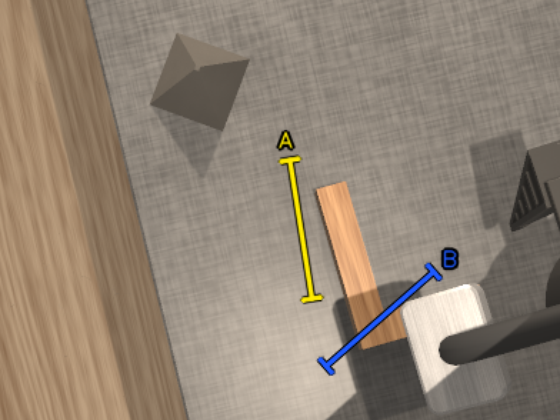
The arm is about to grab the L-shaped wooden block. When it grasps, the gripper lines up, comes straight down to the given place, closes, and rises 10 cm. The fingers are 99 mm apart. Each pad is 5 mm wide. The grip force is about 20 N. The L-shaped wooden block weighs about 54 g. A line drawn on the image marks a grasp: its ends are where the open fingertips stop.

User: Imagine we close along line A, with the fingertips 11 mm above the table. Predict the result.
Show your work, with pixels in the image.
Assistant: Open fingertips: (289, 160) and (312, 298)
Way in: clear.
Between the pads: nothing. They close 11 mm to the side of it.
Answer: The fingers miss it, and close on air.
